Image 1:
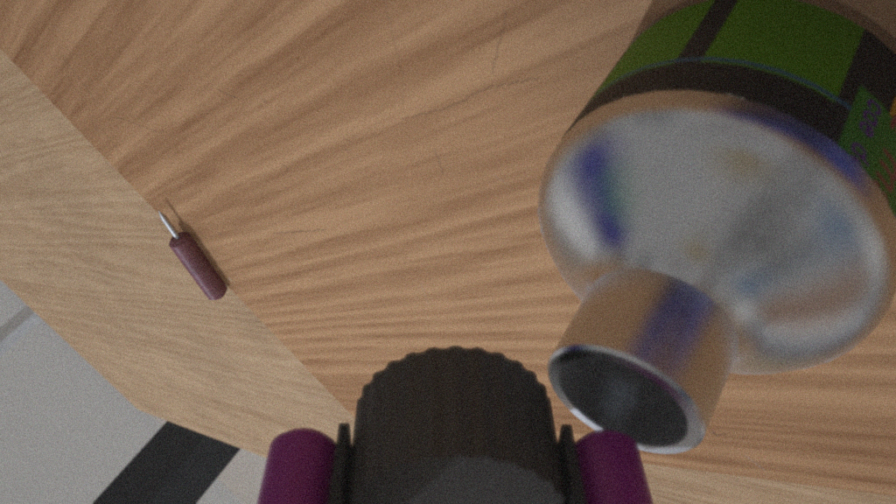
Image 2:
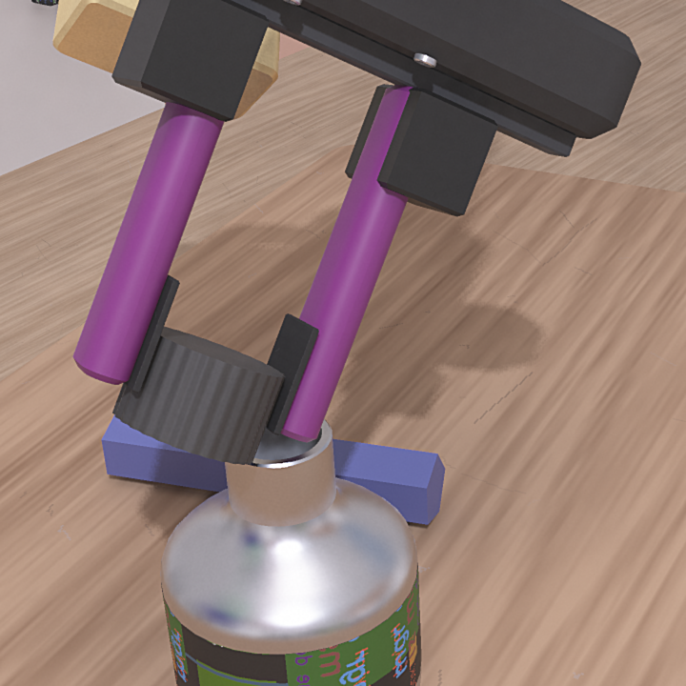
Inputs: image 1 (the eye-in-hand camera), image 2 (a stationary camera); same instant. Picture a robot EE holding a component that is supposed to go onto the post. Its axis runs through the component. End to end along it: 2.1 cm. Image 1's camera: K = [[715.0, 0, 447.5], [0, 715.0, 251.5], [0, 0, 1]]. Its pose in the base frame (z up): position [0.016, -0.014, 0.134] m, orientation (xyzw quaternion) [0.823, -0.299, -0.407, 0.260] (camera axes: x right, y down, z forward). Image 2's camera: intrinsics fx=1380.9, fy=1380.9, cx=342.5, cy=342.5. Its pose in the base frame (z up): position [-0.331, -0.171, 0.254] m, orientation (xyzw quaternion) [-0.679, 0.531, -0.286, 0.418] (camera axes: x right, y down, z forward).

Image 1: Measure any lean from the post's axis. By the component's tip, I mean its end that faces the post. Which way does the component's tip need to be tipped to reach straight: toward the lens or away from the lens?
Toward the lens, by 21°.
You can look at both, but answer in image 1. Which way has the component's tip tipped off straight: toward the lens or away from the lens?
Away from the lens, by 21°.
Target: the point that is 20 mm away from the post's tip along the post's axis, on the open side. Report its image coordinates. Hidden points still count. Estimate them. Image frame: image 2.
[270, 362]
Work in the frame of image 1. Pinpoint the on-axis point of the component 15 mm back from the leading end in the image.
[455, 491]
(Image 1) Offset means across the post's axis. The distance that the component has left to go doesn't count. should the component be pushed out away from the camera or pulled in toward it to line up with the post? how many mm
pulled in toward the camera, 12.6 mm
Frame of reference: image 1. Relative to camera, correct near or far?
Near
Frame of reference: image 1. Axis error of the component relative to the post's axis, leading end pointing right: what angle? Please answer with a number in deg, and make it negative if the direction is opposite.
-28
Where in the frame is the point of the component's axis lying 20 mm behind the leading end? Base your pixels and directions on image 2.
[214, 353]
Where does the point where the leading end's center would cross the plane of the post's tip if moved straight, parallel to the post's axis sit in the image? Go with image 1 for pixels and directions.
[486, 364]
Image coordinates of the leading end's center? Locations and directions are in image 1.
[453, 415]
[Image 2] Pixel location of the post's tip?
[277, 434]
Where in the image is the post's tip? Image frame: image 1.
[620, 403]
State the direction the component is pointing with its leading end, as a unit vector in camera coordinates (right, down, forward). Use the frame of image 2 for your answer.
[-0.36, 0.93, 0.07]
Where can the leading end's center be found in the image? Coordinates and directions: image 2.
[183, 436]
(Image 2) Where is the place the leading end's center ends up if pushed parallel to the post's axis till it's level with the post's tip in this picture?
[188, 478]
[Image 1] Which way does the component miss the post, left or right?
left
